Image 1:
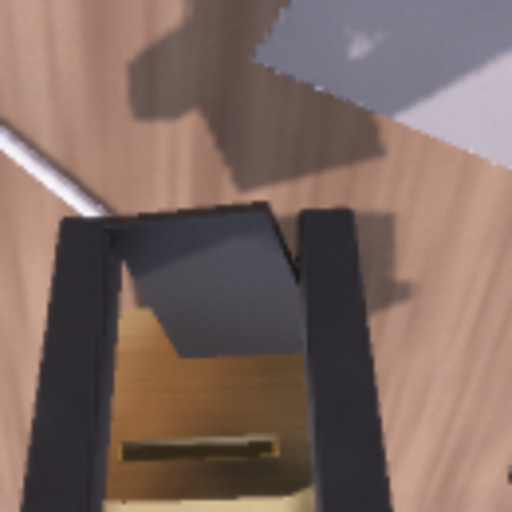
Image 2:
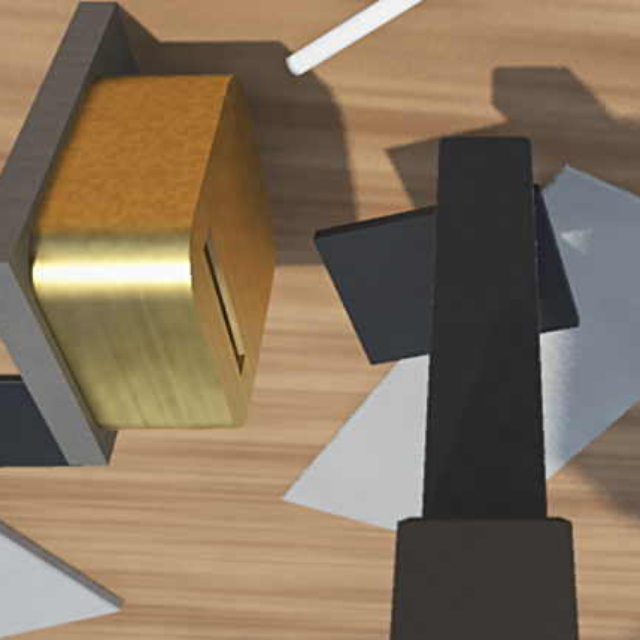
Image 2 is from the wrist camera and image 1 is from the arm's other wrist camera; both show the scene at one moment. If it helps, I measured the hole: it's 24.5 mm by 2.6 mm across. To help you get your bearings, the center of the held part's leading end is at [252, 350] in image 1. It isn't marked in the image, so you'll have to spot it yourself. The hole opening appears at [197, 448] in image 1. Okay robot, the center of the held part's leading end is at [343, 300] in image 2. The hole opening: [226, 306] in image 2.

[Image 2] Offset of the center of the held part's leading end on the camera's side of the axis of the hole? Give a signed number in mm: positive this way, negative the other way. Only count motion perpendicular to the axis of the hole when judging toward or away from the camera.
-12.9
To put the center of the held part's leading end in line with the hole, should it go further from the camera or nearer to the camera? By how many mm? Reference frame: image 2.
12.9 mm nearer
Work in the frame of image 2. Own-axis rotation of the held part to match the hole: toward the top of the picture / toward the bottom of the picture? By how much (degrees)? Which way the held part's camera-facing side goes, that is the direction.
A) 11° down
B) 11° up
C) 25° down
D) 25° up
A
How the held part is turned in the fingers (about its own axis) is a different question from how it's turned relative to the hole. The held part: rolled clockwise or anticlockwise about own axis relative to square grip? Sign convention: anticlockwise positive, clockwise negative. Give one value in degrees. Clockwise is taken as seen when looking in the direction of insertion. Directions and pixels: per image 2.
-11
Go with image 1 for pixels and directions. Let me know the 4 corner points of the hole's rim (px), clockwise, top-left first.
[122, 444], [273, 438], [274, 453], [121, 458]
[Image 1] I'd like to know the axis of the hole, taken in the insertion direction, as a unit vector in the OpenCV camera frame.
[0.06, 0.69, 0.72]
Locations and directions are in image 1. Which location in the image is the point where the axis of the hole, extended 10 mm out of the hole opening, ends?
[193, 413]
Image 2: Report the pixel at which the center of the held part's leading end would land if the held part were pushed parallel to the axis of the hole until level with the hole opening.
[248, 301]
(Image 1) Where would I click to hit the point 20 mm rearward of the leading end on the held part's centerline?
[211, 269]
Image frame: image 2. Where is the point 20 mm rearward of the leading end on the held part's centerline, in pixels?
[477, 274]
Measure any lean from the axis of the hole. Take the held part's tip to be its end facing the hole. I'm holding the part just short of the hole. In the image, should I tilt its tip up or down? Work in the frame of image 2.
Up
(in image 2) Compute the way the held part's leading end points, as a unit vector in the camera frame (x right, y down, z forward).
[-0.96, 0.20, 0.18]
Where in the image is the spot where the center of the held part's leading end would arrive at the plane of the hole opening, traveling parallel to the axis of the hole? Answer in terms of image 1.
[255, 400]
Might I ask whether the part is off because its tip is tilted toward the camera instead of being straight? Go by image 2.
No
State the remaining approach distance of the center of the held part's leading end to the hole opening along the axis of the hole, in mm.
13.6 mm
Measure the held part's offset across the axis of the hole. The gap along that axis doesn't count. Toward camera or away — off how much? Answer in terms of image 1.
8.1 mm away from the camera.
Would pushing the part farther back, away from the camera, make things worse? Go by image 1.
Yes
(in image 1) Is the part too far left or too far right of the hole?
right
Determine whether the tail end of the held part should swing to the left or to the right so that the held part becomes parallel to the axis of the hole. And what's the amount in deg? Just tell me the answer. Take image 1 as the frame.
15° right
